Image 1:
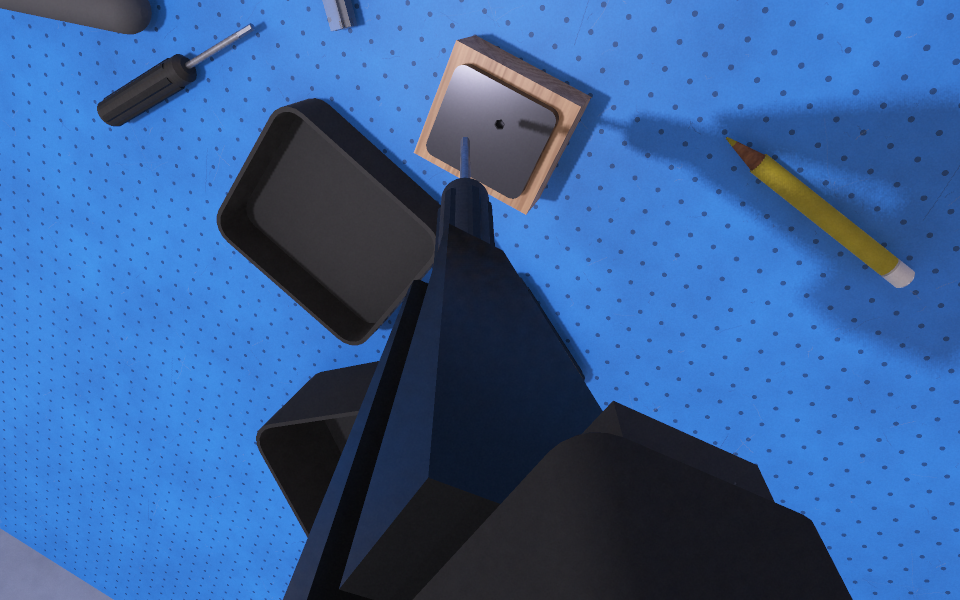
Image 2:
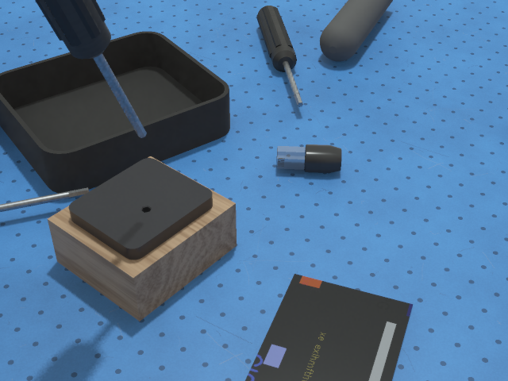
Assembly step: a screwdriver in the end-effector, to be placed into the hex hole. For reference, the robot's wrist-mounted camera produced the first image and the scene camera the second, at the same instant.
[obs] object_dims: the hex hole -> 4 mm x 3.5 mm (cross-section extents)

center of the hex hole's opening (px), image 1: (499,124)
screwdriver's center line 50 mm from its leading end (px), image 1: (465,196)
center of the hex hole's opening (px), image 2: (146,209)
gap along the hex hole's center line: 37 mm
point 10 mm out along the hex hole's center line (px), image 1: (492,129)

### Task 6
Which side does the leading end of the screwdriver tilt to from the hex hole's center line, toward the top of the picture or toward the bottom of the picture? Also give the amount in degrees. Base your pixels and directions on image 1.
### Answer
up, 8 degrees

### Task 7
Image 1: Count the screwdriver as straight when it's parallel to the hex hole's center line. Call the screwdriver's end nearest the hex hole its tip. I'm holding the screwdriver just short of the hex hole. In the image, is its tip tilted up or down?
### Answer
Up
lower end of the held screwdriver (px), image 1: (465,140)
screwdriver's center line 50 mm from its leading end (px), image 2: (93,48)
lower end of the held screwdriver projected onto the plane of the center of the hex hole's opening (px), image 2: (150,205)
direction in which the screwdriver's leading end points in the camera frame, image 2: [0.23, 0.56, 0.80]

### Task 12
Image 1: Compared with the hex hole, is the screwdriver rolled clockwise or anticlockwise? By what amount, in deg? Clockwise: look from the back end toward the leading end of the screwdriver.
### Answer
Can't tell exactly from this view: probably between 26 degrees clockwise and 3 degrees anticlockwise. I'd look again from closer, or from another side.
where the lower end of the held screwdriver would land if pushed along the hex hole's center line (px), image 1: (493,121)
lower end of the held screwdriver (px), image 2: (142,135)

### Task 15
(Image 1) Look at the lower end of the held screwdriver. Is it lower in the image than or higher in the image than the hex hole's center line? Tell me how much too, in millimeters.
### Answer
higher, 1 mm

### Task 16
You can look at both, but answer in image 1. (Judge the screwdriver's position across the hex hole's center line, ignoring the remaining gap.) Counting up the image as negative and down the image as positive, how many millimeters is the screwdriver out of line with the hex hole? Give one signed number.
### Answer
-1 mm
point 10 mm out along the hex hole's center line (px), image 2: (144,191)

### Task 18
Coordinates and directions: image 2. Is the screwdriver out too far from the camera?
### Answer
Yes

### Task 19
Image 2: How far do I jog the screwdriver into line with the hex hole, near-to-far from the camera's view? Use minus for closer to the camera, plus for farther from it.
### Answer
-2 mm
